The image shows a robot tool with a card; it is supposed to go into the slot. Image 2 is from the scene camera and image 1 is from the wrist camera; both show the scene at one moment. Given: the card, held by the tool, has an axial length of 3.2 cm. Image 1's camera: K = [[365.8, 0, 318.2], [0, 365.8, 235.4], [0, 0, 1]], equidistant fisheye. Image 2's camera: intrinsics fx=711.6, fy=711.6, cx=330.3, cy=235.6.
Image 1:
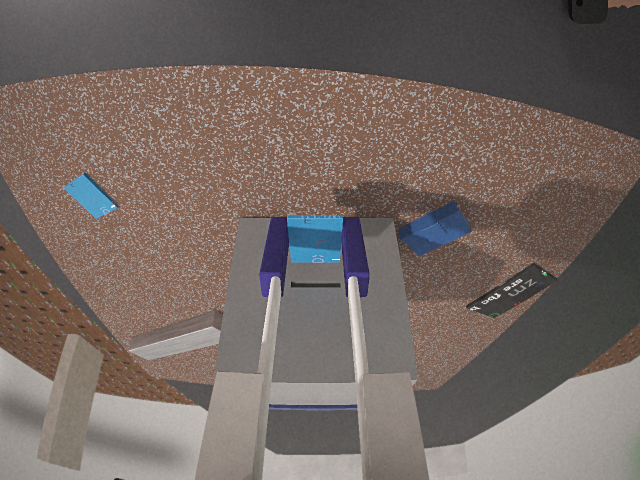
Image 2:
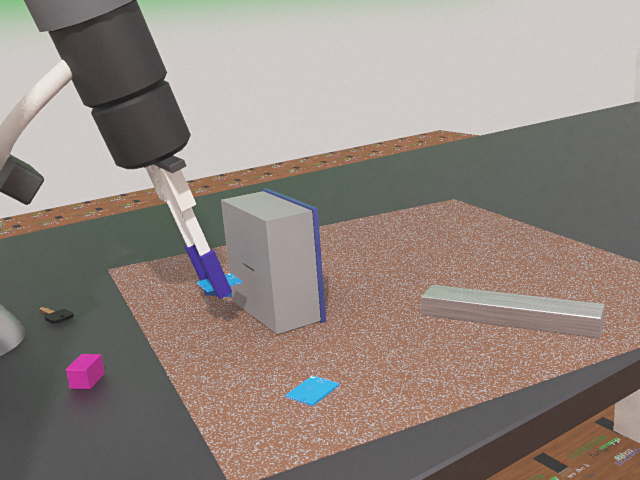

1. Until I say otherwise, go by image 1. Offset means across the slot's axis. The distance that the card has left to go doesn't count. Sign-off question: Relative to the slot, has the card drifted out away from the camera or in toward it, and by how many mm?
Out away from the camera, 6.4 mm

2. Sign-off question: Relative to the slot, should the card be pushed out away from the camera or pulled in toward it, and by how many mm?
In toward the camera, 6.4 mm
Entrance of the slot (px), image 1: [315, 284]
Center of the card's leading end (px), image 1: [315, 260]
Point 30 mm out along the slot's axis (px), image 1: [315, 248]
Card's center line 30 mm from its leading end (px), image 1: [315, 219]
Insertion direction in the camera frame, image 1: [0.00, 0.64, 0.76]
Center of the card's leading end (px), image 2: [236, 277]
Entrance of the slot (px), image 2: [248, 267]
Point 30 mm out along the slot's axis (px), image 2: [216, 275]
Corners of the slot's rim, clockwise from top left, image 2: [241, 262], [254, 269], [254, 273], [242, 265]
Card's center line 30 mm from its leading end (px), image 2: [204, 286]
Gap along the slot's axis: 11.7 mm
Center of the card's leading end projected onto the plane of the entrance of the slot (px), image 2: [249, 274]
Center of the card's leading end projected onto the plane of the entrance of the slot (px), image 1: [315, 274]
